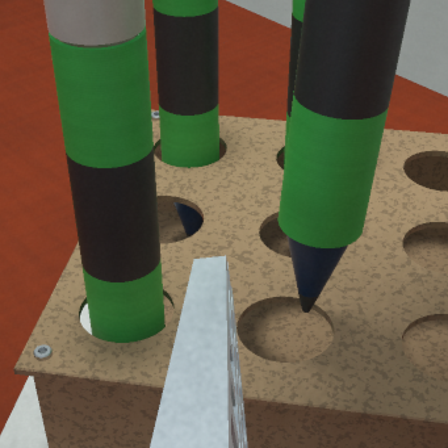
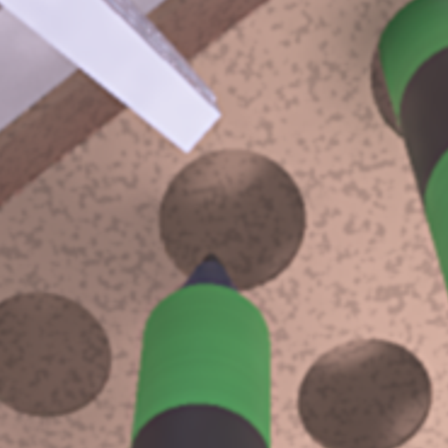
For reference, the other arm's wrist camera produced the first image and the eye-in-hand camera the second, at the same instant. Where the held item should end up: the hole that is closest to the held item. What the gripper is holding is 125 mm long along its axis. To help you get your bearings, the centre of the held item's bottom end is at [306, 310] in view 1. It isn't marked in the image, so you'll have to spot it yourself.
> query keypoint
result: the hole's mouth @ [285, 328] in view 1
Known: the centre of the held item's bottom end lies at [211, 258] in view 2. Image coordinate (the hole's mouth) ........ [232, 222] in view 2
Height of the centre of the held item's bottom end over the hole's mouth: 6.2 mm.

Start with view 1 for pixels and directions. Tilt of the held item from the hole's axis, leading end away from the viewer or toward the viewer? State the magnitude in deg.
1 deg toward
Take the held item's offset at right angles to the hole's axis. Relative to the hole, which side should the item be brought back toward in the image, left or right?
Left
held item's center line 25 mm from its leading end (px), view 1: [320, 225]
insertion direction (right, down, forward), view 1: [0.00, 0.76, 0.65]
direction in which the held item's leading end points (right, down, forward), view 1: [-0.06, 0.76, 0.64]
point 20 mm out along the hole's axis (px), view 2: [235, 278]
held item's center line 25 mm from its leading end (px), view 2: [206, 340]
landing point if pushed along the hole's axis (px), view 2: [210, 241]
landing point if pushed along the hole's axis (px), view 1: [304, 328]
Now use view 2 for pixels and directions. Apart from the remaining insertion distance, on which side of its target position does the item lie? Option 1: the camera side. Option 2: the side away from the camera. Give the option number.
2
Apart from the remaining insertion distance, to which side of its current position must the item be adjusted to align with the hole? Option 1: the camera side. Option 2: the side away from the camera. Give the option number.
1
